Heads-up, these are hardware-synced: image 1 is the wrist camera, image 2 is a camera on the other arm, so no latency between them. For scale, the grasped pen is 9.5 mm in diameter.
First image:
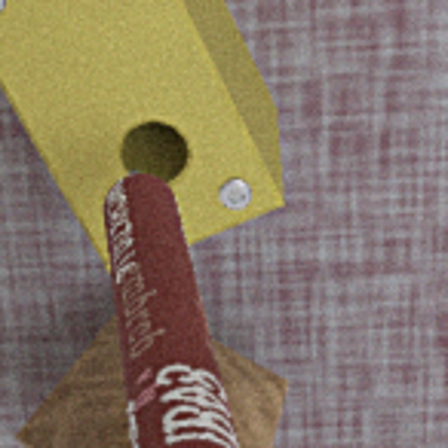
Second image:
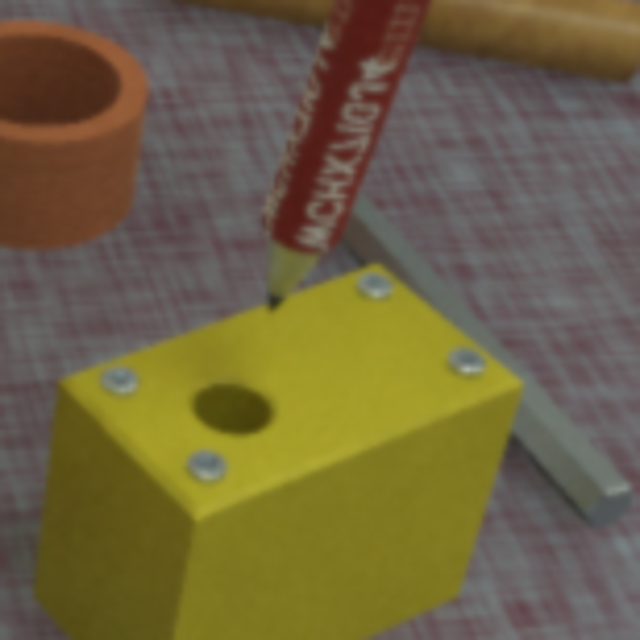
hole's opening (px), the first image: [153, 155]
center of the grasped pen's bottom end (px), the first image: [133, 172]
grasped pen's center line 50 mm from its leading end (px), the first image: [163, 330]
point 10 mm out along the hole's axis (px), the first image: [150, 183]
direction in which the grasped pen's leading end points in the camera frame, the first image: [-0.06, -0.44, 0.90]
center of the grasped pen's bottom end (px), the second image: [271, 309]
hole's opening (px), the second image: [233, 405]
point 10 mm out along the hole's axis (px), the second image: [244, 342]
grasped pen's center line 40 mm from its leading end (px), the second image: [366, 46]
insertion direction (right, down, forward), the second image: [-0.05, 0.74, 0.67]
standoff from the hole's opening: 13.4 mm
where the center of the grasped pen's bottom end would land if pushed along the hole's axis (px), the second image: [254, 393]
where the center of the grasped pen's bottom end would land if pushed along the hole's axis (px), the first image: [138, 135]
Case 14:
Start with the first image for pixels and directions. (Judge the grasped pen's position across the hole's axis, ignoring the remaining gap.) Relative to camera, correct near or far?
Far
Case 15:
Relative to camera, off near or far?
Near
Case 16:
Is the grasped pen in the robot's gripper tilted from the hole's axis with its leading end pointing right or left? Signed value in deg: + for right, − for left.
-6
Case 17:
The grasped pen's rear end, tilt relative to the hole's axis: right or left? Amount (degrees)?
right, 6°
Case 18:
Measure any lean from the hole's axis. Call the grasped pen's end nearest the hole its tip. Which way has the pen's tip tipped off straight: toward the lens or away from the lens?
Away from the lens, by 5°.
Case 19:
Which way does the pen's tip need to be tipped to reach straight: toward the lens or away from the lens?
Toward the lens, by 5°.
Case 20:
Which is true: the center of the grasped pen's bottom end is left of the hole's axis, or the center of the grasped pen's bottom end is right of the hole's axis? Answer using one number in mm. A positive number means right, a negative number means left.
-2.6
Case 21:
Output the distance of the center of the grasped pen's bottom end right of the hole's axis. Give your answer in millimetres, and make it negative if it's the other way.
-2.6
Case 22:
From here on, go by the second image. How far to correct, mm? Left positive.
2.3 mm
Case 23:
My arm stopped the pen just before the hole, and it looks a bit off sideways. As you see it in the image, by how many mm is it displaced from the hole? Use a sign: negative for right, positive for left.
-2.3 mm
